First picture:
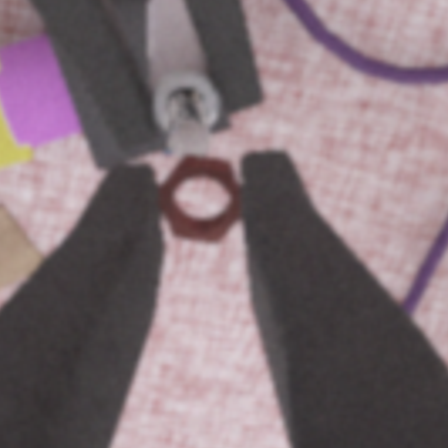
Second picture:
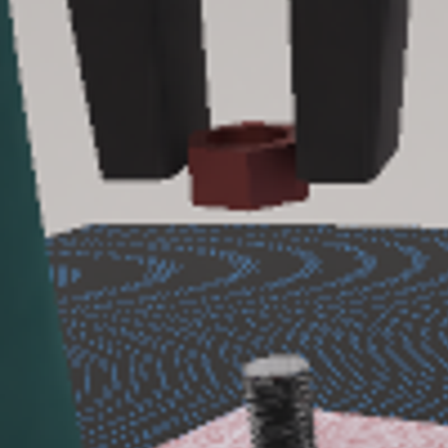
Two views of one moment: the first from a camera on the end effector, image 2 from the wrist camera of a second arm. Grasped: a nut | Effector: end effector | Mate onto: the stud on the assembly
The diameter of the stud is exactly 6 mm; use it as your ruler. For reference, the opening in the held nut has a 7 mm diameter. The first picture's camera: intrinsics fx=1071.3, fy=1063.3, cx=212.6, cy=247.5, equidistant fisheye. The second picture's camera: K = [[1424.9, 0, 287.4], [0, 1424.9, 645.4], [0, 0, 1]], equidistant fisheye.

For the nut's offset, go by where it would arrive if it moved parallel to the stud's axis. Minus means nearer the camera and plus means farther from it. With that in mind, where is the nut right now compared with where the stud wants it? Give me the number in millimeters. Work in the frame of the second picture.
+1.0 mm
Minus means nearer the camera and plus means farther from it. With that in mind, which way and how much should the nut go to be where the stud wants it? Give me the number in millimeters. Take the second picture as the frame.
-1.0 mm
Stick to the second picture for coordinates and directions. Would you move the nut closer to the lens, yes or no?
Yes
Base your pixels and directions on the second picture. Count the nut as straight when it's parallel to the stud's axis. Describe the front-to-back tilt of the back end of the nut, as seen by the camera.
Leaning toward the camera
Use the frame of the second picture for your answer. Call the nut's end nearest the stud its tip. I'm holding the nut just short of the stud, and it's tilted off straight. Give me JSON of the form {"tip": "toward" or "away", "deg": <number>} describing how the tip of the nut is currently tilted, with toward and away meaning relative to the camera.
{"tip": "away", "deg": 6}
